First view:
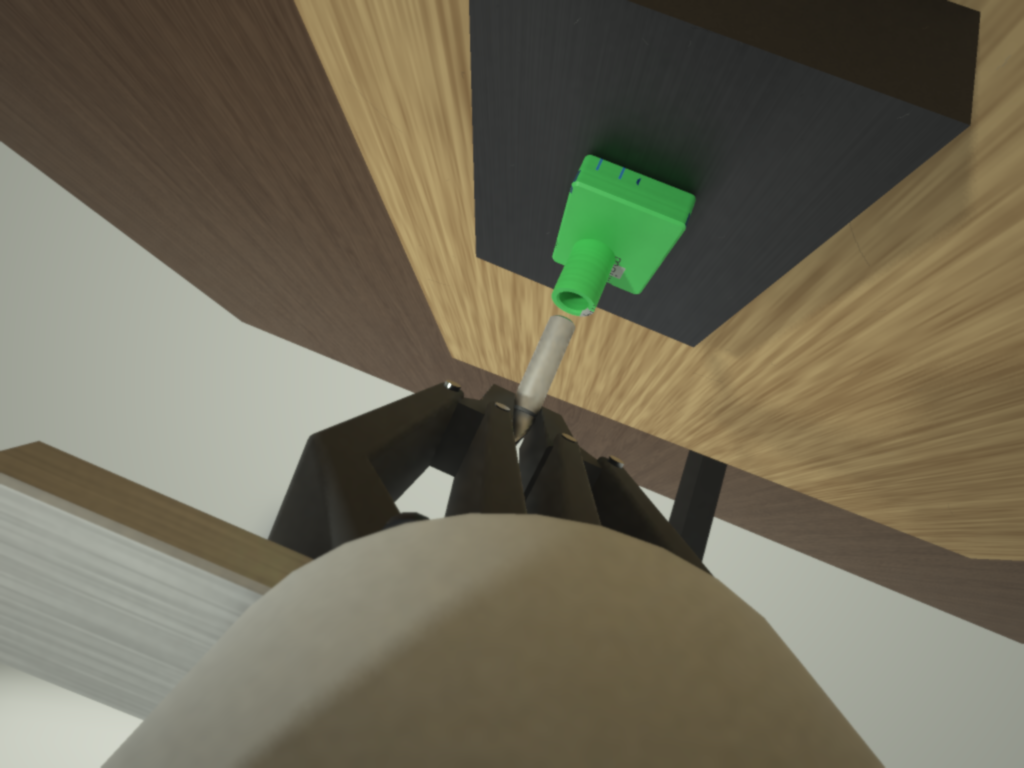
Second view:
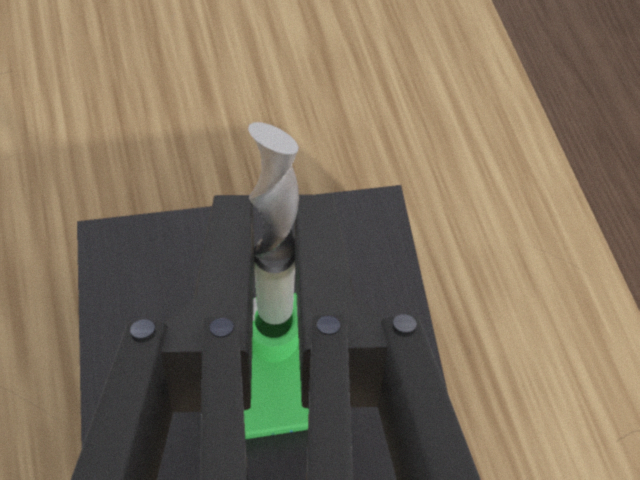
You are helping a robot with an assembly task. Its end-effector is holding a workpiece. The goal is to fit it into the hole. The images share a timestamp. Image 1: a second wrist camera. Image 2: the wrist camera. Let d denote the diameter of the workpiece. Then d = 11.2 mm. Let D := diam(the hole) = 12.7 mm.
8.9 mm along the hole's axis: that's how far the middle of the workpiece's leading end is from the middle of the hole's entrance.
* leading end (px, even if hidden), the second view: (275, 308)
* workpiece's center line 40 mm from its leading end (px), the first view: (523, 410)
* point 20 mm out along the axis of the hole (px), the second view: (273, 301)
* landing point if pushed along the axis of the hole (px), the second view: (275, 316)
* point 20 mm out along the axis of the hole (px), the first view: (554, 343)
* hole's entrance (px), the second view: (273, 318)
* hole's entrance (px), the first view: (572, 302)
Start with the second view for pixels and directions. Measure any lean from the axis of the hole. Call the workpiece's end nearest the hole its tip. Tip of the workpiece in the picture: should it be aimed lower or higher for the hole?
higher
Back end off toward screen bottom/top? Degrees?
Toward screen top, 5°
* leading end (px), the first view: (563, 320)
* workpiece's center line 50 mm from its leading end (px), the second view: (274, 236)
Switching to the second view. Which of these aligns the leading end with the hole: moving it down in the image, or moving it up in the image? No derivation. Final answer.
down
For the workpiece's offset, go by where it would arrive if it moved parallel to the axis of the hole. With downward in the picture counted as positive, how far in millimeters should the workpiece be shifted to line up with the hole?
+0.8 mm
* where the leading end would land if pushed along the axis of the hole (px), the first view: (571, 303)
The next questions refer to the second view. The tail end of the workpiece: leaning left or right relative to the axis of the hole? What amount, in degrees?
left, 1°
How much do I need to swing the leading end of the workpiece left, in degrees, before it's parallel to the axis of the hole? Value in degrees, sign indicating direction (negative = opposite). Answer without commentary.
1
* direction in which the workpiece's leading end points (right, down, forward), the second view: [-0.05, 0.46, 0.89]
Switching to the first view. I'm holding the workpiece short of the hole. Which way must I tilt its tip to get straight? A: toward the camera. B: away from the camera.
B
